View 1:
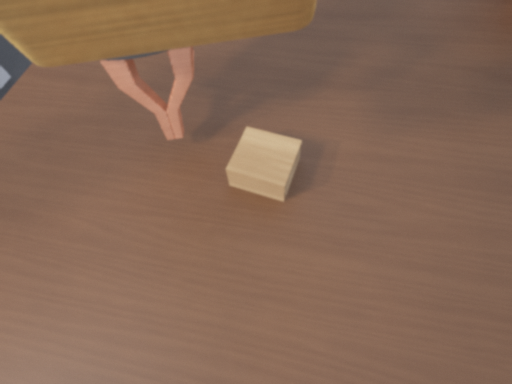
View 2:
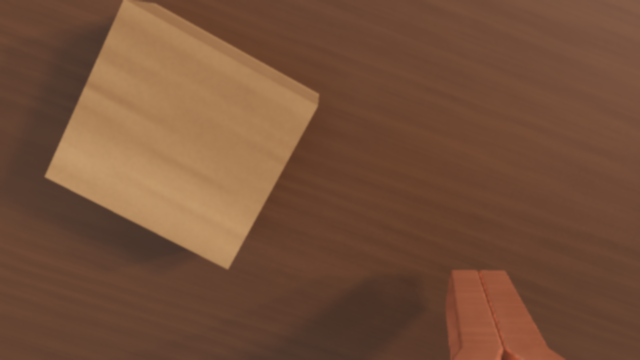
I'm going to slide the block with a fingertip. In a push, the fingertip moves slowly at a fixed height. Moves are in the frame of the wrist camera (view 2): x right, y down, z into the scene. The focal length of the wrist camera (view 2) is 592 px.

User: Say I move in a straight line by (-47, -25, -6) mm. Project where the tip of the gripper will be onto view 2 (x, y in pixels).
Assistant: (224, 157)

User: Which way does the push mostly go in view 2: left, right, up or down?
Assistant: left

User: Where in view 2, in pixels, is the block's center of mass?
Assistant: (190, 132)

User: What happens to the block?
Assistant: It slides along with almost no turn.

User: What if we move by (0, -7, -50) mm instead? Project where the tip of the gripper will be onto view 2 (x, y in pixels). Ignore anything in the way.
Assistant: (593, 313)
